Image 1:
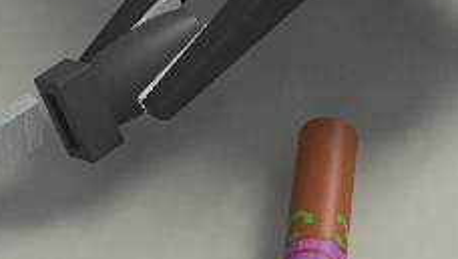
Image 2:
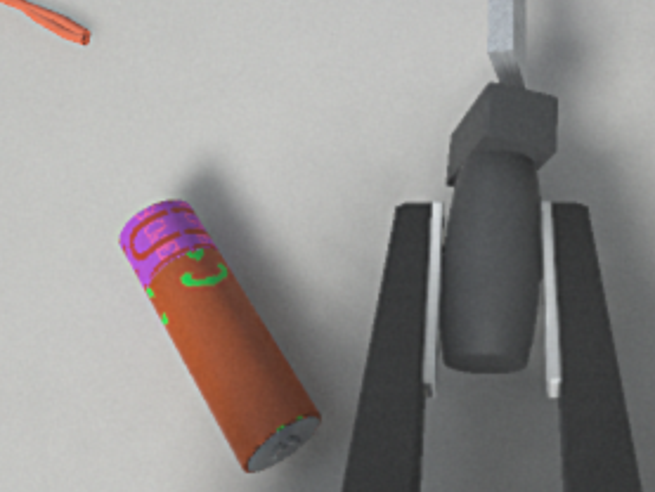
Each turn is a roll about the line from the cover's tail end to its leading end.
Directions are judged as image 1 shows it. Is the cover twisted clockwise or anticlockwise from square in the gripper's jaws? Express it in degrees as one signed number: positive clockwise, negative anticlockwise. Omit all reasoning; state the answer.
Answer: -19
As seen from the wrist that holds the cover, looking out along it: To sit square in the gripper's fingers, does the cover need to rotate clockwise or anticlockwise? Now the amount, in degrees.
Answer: 19° anticlockwise
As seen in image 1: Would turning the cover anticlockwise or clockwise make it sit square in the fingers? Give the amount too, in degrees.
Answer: 19° clockwise
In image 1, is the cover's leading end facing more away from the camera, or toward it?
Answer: Toward
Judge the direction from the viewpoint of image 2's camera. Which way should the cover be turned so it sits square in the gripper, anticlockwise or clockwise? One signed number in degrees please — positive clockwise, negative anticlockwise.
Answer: -19
